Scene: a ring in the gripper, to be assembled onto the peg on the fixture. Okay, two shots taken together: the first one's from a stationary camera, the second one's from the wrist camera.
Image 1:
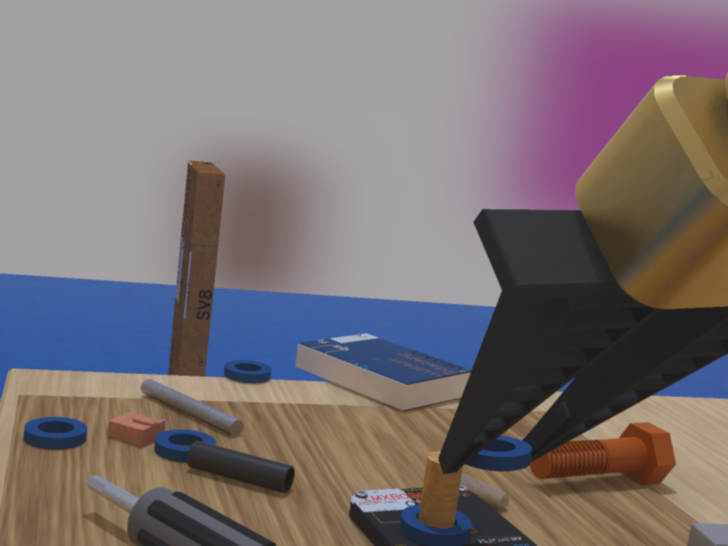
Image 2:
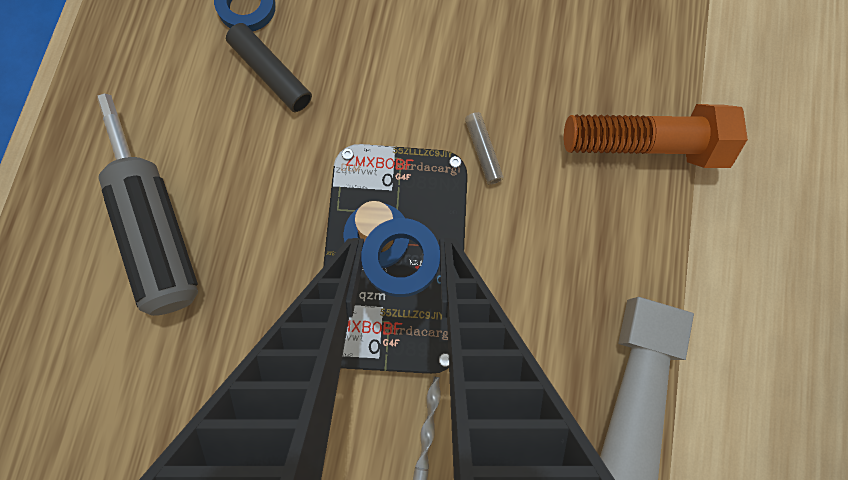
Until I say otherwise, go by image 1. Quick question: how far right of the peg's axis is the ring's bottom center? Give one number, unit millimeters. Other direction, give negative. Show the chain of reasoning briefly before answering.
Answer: Bottom at (493, 459), peg at (445, 458)
Gap along the axis ≈ 5.0 mm
Pushed straight on, it lands at (491, 473)
Its miss has a component of 47.7 px right
Scale that way ≈ 2.84 px/mm
Offset = 47.7 / 2.84 = 16.8 mm
Answer: 16.8

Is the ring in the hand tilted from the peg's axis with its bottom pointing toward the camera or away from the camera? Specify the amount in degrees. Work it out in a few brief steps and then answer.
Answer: Bottom at (493, 459)
10 mm back along its center line: (495, 431)
If it were straight, that would be at (497, 432)
The difference has a component of 0.3 px away from the camera
At about 0.9 px/mm, that's 0.3 / 0.9 = 0.3 mm
Its upper end leans asin(0.3 / 10) = 2° that way, so its bottom points toward the camera
Answer: toward, 2 degrees

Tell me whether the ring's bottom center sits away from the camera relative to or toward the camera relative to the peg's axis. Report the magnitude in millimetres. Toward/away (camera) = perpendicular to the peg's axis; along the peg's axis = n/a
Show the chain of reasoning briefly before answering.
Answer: Image 1: bottom at (493, 459), peg at (445, 458)
Image 2: bottom at (401, 259), peg at (374, 219)
Let g be the gap along the axis, d the offset away from image 1's camera, and s the offset to the right in image 1
s ≈ 16.8 mm
In image 1 it looks 2.3 mm out along the axis: 0.94 g + 0.34 d - 0.01 s = 2.3
In image 2 it looks 6.6 mm across the axis (right is positive): 0.73 d + 0.69 s = 6.6
Solving: g = 5.1 mm, d = -6.8 mm
Answer: toward, 6.8 mm

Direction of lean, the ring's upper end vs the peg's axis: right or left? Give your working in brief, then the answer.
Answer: Bottom at (493, 459)
10 mm back along its center line: (495, 431)
If it were straight, that would be at (497, 432)
The difference has a component of 2.5 px left
At about 2.91 px/mm, that's 2.5 / 2.91 = 0.9 mm
Its upper end leans asin(0.9 / 10) = 5° that way, so its bottom points right
Answer: left

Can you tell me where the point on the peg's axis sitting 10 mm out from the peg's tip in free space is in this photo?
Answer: (449, 432)

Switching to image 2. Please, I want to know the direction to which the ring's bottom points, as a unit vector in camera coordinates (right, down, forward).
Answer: [0.00, 0.30, 0.96]

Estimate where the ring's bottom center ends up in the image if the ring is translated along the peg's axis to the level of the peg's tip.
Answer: (401, 262)

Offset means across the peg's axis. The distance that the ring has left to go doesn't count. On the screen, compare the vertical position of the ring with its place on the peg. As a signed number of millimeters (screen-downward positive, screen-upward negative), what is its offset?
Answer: +15.2 mm

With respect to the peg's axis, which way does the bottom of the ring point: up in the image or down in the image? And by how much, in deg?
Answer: down, 5 degrees

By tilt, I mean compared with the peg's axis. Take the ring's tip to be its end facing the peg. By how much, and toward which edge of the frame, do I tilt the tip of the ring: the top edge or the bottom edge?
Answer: 5° toward the top edge
